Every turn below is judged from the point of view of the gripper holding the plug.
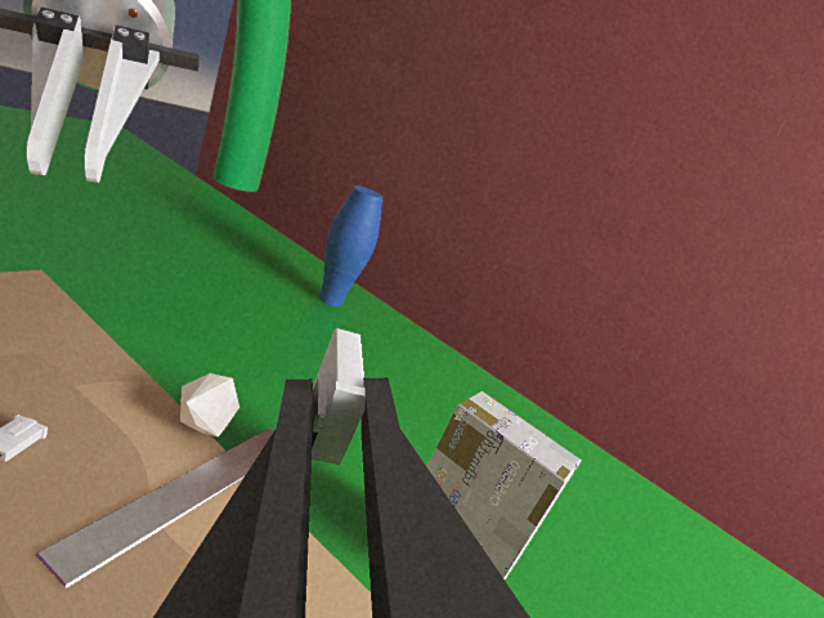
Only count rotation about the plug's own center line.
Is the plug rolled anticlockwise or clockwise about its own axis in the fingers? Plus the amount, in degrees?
clockwise, 18°
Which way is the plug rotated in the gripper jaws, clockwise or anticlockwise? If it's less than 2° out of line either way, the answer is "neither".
clockwise
